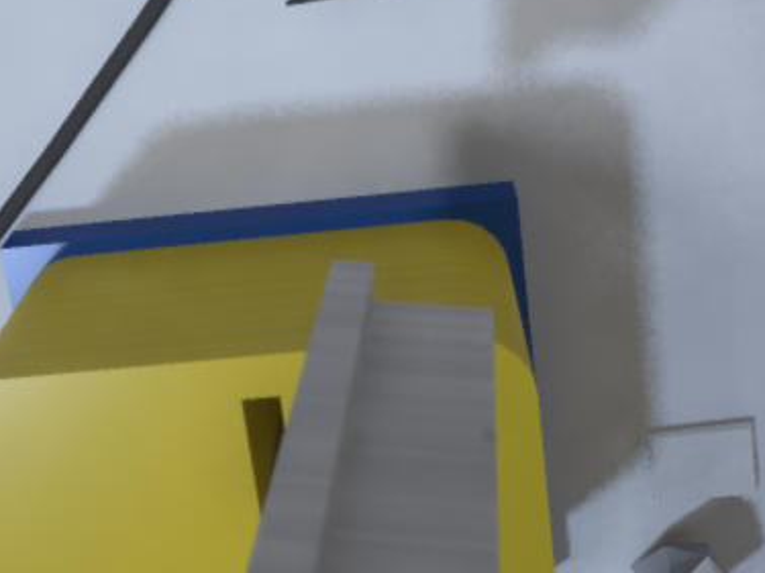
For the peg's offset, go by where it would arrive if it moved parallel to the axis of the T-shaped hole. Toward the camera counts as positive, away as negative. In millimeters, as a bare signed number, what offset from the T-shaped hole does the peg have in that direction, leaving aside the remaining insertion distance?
27.1

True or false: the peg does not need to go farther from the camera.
False

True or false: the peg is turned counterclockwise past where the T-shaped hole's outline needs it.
False

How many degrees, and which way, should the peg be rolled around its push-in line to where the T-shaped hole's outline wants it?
7° counterclockwise.

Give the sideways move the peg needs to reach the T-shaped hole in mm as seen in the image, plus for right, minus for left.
-12.1 mm

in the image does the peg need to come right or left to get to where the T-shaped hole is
left

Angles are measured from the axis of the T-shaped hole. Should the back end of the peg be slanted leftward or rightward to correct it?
It should be slanted rightward.
